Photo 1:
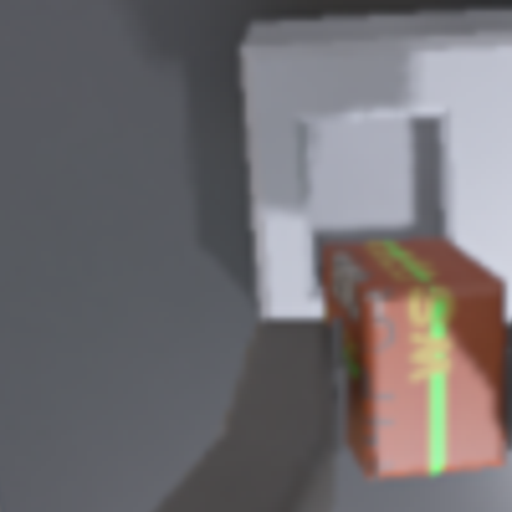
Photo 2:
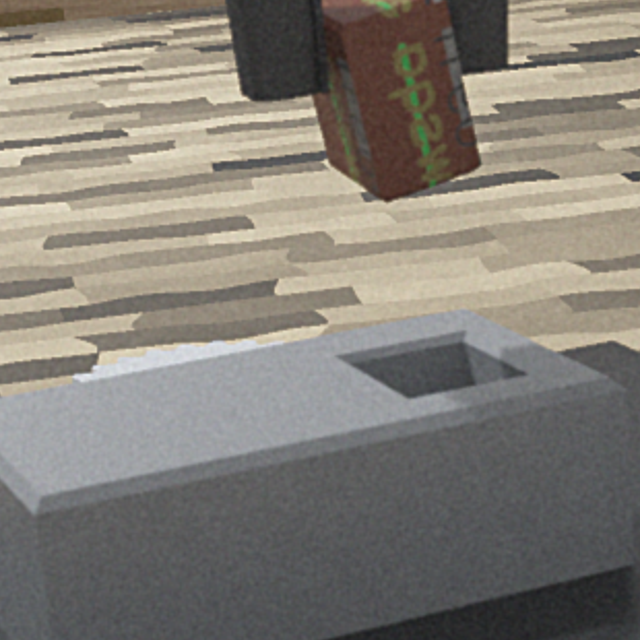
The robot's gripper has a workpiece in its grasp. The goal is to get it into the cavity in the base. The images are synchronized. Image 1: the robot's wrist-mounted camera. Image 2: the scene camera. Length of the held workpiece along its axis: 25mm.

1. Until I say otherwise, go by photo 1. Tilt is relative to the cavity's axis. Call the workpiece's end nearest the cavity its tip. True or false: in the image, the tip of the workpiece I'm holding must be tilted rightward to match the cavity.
True

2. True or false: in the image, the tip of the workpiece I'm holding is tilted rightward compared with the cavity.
False

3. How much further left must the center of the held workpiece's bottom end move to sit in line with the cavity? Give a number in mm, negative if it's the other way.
-0.9

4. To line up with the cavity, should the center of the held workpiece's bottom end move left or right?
right

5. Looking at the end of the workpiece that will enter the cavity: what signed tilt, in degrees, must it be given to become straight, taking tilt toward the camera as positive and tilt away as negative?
3.6°

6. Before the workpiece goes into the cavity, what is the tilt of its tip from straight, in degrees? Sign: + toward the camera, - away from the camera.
-3.6°

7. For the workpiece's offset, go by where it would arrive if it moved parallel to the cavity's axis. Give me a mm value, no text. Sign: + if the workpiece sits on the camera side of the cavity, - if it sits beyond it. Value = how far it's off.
-7.3
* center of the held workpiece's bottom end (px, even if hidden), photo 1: (383, 321)
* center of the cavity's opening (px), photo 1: (376, 205)
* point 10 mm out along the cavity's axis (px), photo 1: (379, 225)
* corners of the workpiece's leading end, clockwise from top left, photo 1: (328, 250), (436, 243), (436, 388), (331, 397)
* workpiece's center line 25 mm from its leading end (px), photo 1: (439, 383)
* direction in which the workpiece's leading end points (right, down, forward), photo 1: [-0.17, -0.14, 0.98]
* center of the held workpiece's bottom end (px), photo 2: (405, 171)
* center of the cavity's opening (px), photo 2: (439, 363)
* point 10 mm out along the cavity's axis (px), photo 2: (433, 293)
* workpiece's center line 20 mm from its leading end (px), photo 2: (372, 32)
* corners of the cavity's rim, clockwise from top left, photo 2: (345, 356), (462, 333), (537, 370), (413, 395)
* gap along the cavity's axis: 25.7 mm
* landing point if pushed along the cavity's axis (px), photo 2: (419, 350)
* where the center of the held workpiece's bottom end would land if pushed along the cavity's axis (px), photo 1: (376, 257)

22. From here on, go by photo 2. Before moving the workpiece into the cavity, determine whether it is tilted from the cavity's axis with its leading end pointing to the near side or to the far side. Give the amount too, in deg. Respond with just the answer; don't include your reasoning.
far side, 8.4 degrees

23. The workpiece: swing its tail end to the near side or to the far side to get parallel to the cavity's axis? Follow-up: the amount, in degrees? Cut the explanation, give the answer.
far side, 8.4 degrees
